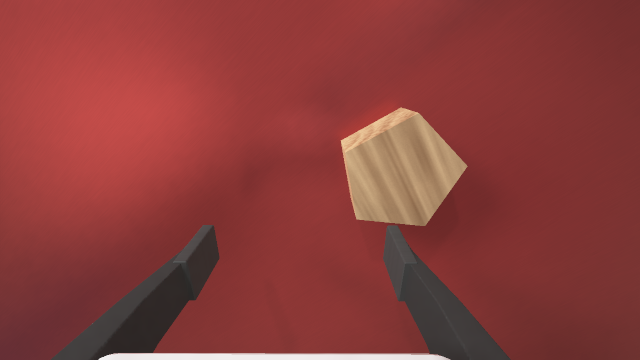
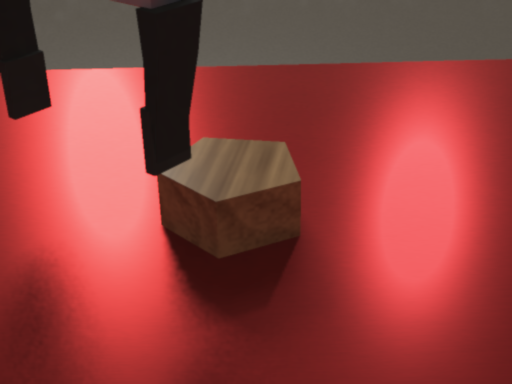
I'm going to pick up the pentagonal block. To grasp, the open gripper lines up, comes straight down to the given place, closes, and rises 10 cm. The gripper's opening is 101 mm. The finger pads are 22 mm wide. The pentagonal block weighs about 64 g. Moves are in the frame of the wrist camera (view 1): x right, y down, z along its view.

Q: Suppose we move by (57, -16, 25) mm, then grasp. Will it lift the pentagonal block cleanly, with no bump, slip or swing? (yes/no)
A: yes
